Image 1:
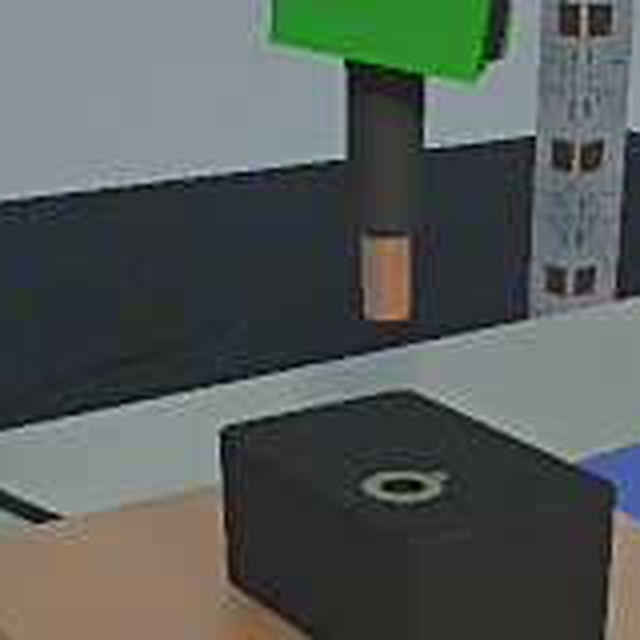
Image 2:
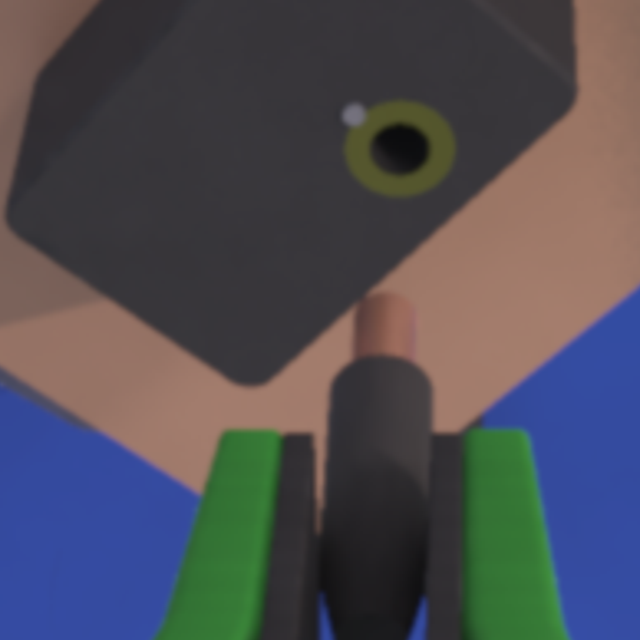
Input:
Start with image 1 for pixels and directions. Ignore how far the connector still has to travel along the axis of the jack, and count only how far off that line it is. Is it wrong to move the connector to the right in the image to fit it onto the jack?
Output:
No
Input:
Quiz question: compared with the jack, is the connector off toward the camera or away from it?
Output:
Away from it
